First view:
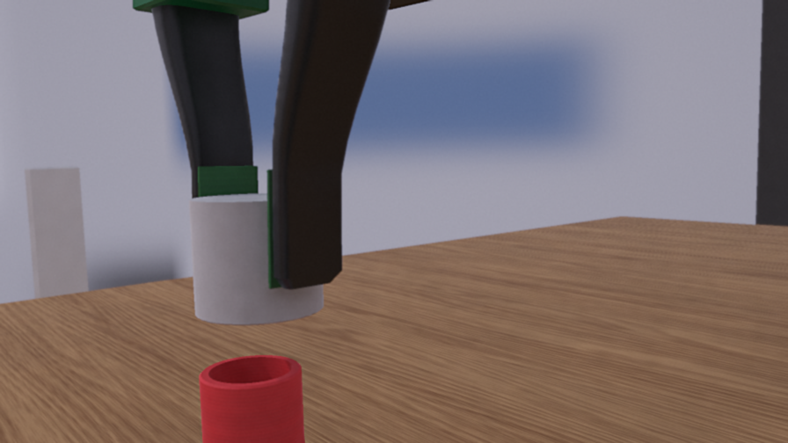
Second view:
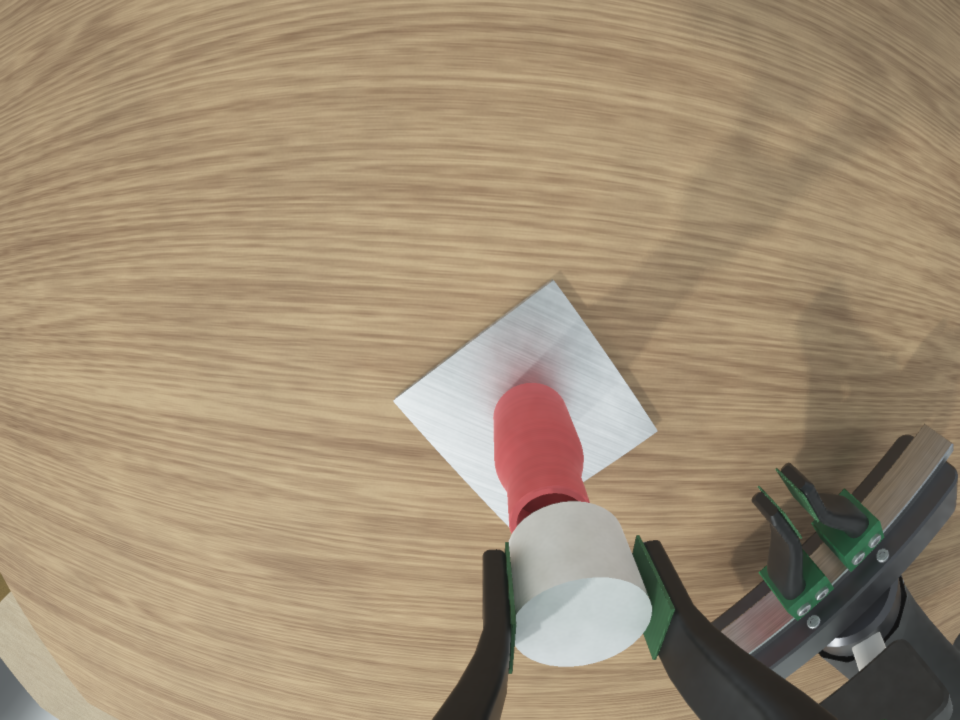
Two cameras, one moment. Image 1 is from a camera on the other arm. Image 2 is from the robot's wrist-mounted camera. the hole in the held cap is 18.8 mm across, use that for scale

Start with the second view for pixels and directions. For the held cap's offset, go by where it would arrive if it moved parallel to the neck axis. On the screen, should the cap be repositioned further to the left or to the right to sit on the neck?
It should be repositioned further to the left.
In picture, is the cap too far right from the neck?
Yes
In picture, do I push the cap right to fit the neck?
No
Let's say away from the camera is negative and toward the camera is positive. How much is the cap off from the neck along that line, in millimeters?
+1.3 mm
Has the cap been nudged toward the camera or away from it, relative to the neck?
Toward it
